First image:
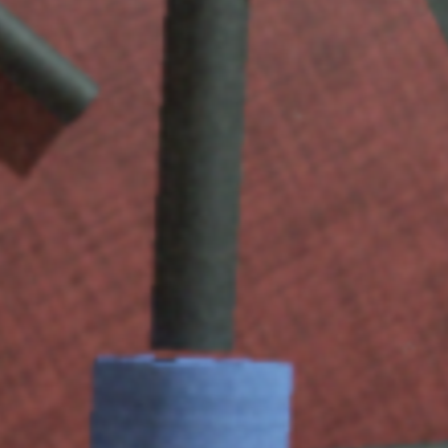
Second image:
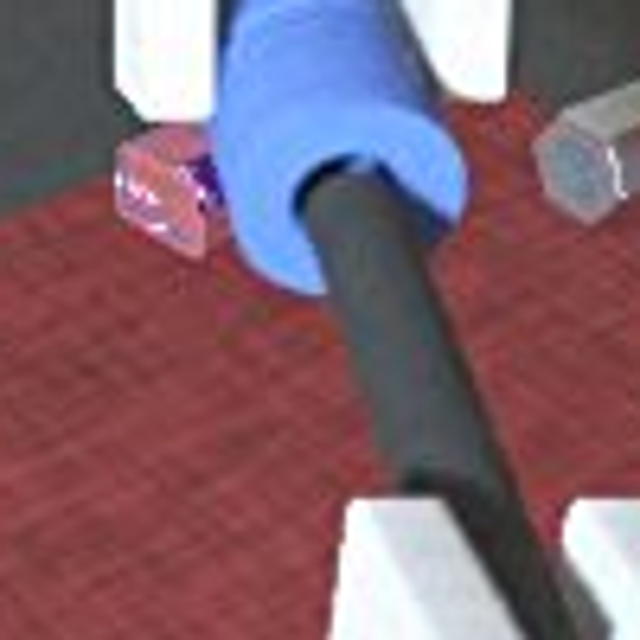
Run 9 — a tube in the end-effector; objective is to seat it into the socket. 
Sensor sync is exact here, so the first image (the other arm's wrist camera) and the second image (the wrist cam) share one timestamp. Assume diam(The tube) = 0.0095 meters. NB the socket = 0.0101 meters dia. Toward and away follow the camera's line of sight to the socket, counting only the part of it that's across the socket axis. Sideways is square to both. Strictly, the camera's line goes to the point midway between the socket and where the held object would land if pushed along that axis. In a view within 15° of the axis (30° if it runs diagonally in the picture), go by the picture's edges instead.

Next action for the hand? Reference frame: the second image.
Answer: It's lined up and straight, so push it straight in.
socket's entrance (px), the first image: [189, 361]
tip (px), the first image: [190, 350]
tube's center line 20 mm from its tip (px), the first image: [198, 181]
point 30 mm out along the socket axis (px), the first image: [201, 108]
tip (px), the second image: [351, 210]
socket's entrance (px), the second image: [348, 202]
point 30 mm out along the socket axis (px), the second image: [421, 400]
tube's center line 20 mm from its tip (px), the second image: [398, 338]
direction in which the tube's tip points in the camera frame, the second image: [-0.01, -0.62, 0.79]
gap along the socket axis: 1.4 mm
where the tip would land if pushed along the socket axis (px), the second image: [348, 202]
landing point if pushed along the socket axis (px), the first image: [189, 361]
